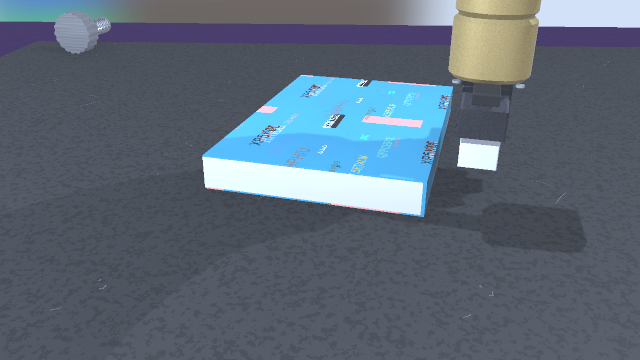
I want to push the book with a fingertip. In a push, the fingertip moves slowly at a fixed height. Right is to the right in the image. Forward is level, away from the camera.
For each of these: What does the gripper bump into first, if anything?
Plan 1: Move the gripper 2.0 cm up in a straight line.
Nothing
